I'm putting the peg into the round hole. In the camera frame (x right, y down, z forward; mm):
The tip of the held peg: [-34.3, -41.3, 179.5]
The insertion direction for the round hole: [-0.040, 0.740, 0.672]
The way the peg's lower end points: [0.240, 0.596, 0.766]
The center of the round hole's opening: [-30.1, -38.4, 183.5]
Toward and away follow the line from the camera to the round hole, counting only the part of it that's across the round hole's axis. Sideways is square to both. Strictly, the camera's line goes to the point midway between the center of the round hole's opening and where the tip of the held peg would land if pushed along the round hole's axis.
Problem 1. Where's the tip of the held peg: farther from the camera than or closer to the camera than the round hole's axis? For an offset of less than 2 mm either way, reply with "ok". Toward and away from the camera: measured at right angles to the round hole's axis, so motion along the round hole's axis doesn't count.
ok
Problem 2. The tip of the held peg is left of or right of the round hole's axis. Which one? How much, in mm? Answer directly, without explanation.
Left, 4 mm
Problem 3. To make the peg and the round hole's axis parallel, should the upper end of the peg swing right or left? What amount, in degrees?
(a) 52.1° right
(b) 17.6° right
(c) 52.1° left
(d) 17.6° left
b
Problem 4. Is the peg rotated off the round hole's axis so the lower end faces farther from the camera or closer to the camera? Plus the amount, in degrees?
Farther, 7.0°
